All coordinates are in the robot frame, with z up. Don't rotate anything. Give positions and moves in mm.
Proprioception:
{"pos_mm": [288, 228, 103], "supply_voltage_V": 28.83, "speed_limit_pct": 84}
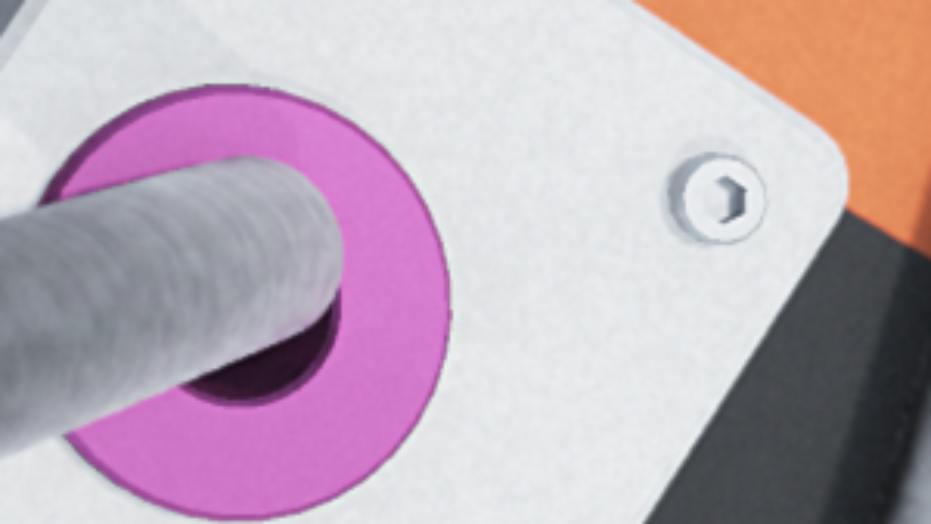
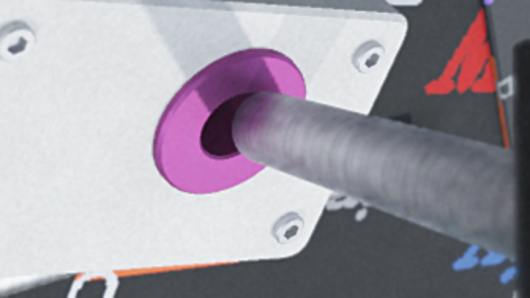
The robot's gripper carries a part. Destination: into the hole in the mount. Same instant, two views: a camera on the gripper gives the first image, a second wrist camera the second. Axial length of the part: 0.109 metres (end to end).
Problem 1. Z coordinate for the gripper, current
103
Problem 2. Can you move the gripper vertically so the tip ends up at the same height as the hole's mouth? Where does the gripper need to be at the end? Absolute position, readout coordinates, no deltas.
[288, 228, 101]
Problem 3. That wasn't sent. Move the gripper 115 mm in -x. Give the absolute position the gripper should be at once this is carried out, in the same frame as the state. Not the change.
[173, 228, 103]
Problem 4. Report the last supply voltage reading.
28.83 V
